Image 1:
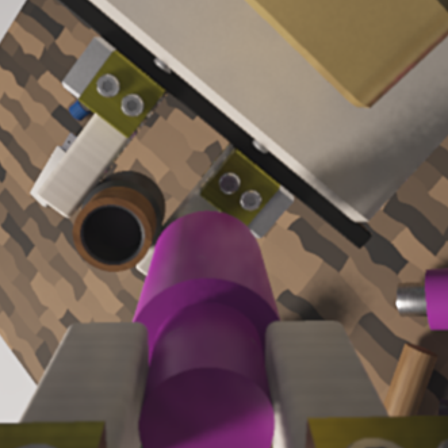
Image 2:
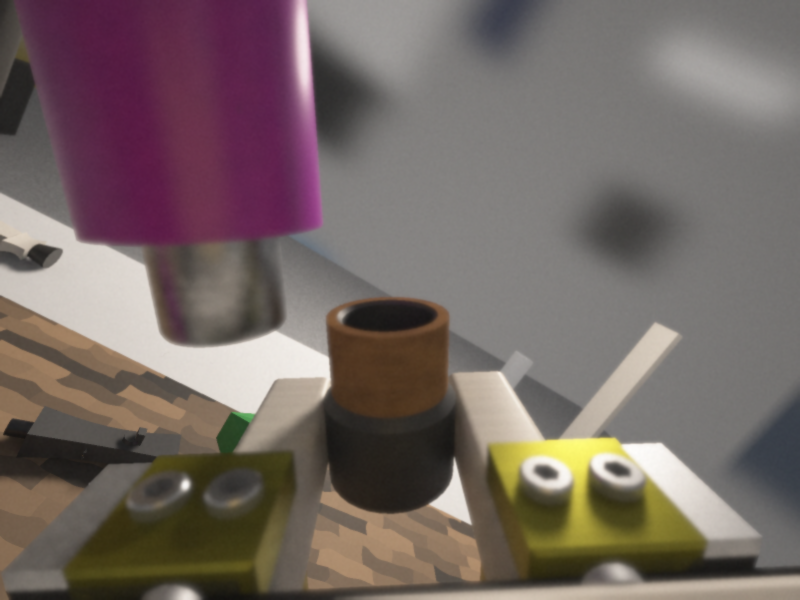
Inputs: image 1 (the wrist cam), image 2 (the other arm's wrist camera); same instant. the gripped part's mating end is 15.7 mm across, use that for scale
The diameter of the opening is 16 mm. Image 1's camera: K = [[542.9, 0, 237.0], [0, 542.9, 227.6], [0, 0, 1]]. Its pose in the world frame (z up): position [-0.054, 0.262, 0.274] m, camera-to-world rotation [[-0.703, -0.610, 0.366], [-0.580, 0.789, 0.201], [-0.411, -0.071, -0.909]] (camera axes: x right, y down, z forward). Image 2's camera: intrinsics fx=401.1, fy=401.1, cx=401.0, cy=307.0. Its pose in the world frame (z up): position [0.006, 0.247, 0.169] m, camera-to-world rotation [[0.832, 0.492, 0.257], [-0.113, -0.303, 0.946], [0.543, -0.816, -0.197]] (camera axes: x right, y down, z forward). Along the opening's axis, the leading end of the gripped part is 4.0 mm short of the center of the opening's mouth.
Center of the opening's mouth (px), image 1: [112, 235]
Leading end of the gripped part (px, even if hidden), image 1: [207, 247]
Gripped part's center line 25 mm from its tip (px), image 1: [207, 282]
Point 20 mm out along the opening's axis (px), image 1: [98, 260]
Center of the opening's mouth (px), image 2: [387, 314]
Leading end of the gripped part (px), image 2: [227, 325]
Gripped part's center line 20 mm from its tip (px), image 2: [202, 167]
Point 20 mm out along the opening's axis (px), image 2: [384, 194]
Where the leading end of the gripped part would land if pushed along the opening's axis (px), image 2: [231, 352]
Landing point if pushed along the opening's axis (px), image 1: [207, 242]
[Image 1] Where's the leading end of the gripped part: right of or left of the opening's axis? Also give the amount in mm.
25.5 mm right
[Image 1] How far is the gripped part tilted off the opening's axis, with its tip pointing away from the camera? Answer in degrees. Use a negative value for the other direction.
0
